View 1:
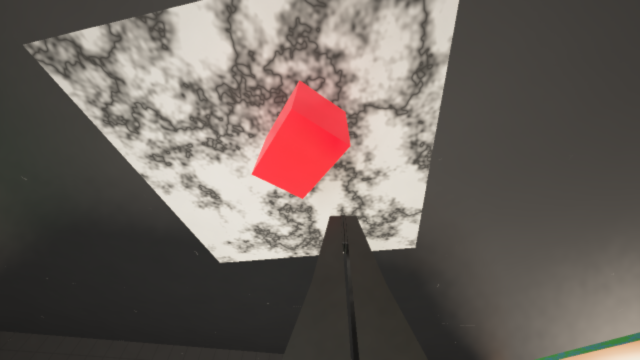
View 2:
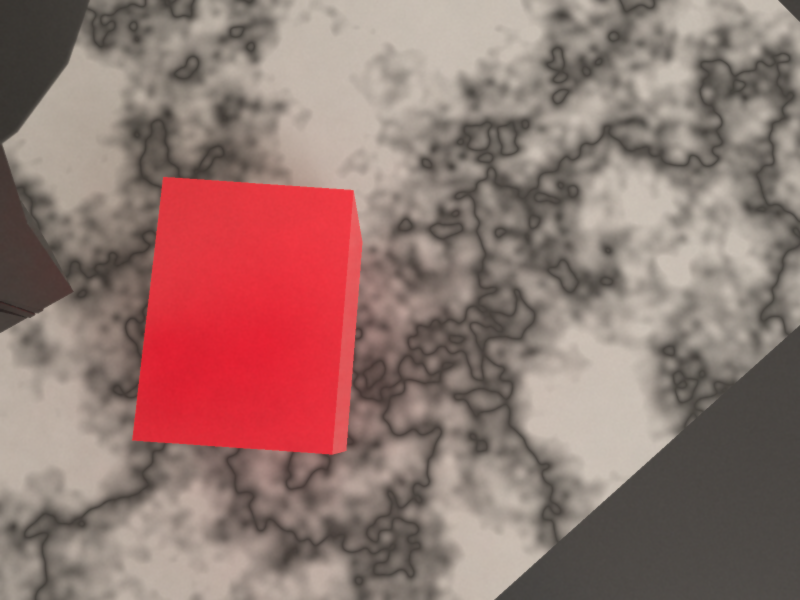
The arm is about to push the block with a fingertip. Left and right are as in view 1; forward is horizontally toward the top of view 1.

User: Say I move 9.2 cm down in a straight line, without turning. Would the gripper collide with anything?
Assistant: Yes
